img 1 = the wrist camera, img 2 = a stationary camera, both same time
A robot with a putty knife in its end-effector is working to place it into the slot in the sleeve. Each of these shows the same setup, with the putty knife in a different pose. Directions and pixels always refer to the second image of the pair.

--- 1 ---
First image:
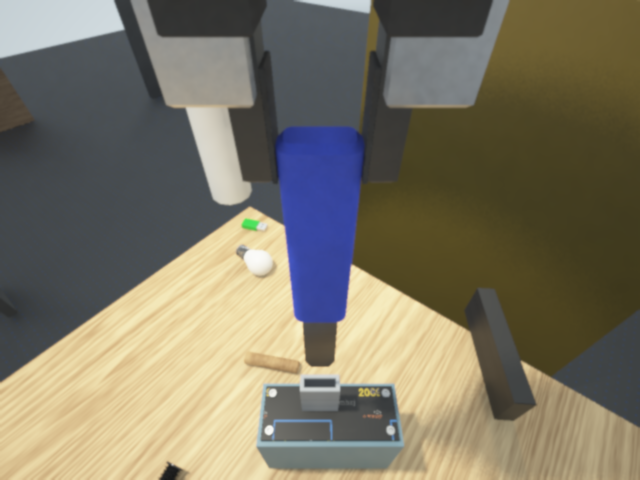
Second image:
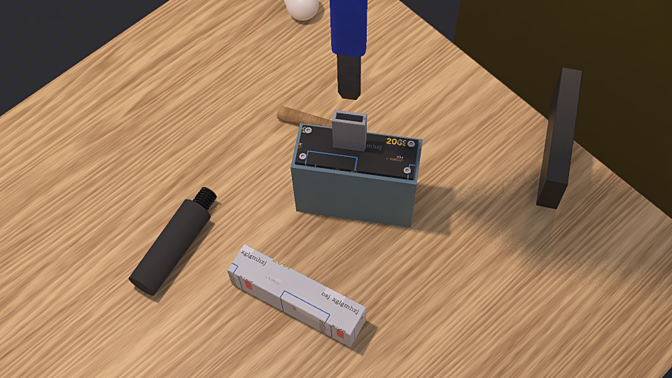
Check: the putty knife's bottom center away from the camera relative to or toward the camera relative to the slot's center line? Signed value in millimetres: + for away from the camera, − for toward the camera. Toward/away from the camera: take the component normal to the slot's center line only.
0
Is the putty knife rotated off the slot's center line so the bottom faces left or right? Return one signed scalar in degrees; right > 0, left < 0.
0
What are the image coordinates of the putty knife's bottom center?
[349, 98]

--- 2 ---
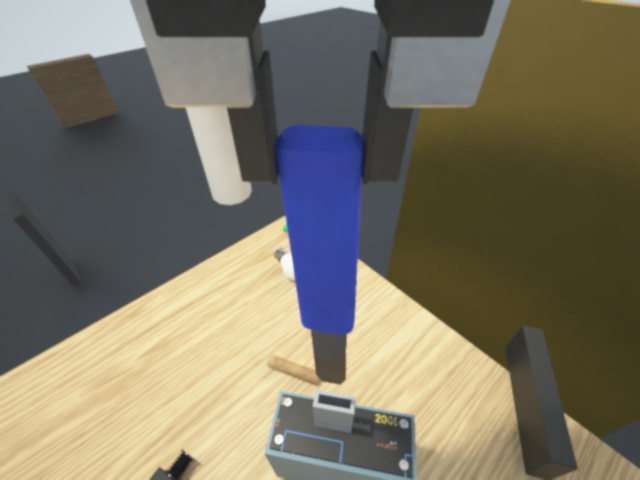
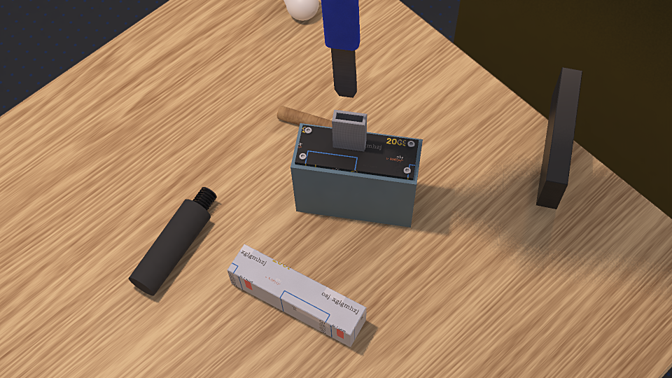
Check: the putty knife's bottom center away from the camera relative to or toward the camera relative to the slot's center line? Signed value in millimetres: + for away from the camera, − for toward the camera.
1
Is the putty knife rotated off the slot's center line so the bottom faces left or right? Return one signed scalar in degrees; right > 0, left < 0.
2
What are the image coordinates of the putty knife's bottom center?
[346, 96]
